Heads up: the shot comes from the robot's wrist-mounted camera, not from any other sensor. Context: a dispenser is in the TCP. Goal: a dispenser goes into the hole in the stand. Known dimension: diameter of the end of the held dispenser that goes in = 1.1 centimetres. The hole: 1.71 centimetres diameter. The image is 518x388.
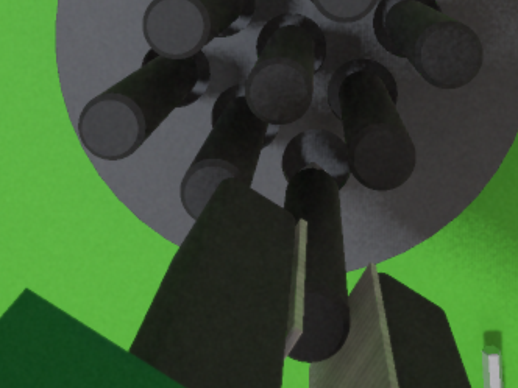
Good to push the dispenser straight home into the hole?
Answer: Yes. It's lined up and straight, so slide it straight in.
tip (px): (313, 166)
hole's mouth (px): (316, 163)
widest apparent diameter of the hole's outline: 70 px
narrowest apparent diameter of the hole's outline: 69 px
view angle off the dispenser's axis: 18°
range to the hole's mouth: 17.2 cm
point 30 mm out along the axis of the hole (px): (316, 210)
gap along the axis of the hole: 1.3 mm
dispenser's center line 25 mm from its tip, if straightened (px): (312, 204)
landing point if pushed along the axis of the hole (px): (313, 164)
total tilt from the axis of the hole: 0°
